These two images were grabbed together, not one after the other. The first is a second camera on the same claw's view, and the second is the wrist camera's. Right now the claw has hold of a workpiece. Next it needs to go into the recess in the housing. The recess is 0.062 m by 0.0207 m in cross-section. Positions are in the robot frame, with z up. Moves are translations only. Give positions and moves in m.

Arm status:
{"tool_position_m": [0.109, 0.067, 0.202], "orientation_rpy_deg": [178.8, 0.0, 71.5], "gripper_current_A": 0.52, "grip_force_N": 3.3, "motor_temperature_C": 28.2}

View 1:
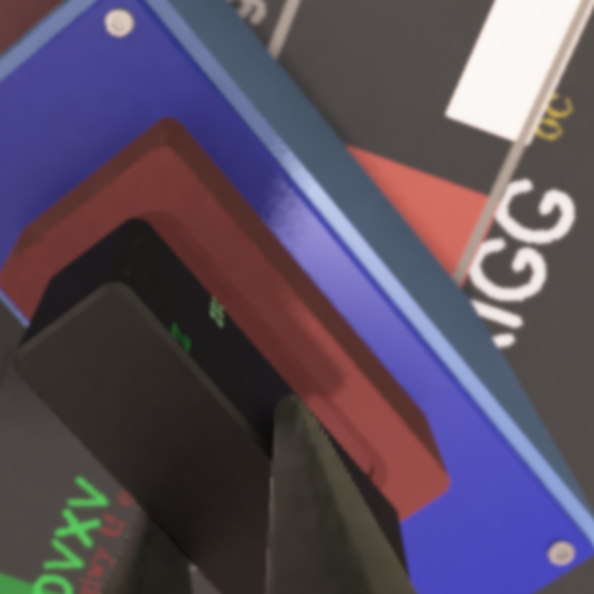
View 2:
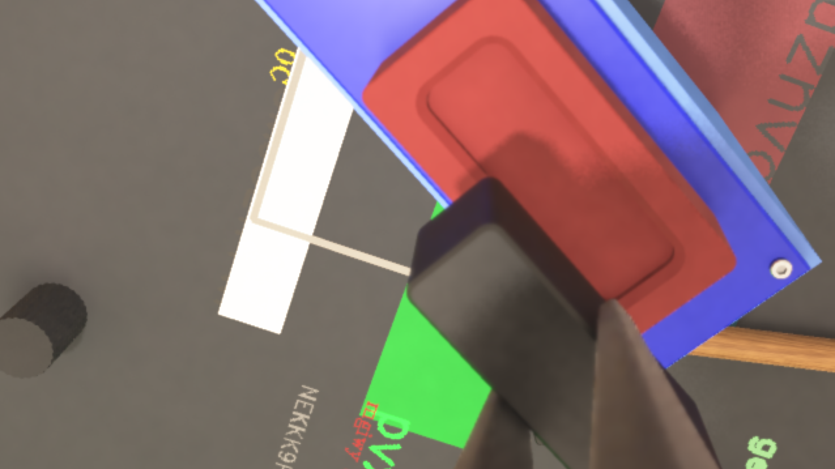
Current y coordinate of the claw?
0.067
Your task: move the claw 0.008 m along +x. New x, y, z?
[0.117, 0.067, 0.202]
